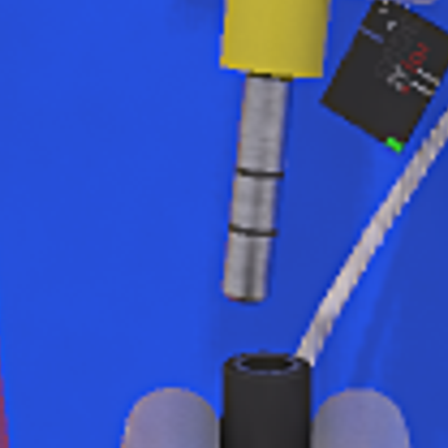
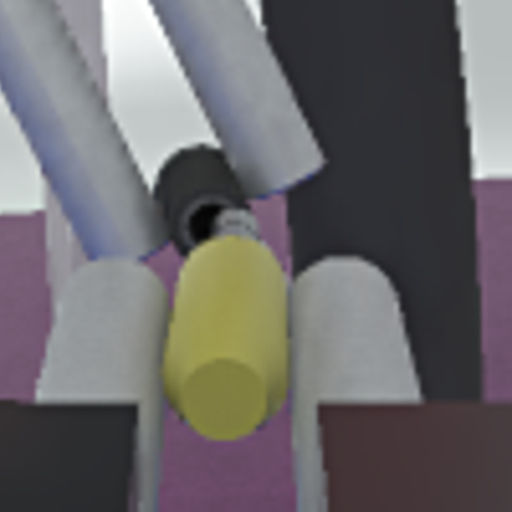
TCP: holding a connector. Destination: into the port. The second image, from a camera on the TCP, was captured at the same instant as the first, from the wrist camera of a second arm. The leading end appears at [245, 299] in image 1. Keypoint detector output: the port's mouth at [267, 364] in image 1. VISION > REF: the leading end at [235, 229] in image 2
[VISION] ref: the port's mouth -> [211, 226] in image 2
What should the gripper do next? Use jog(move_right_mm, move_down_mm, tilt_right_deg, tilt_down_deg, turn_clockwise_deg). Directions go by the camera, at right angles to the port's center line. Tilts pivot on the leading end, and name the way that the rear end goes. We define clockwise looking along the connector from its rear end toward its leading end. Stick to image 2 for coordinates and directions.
jog(-2.8, 1.1, 5, -4, 0)
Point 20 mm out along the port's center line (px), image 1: [269, 214]
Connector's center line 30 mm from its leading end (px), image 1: [270, 70]
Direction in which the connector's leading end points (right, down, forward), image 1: [-0.10, 0.94, 0.33]
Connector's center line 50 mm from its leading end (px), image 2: [228, 338]
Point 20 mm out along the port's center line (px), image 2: [219, 253]
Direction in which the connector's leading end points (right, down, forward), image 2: [0.07, -0.28, 0.96]
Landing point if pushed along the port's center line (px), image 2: [231, 219]
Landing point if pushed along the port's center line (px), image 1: [244, 363]
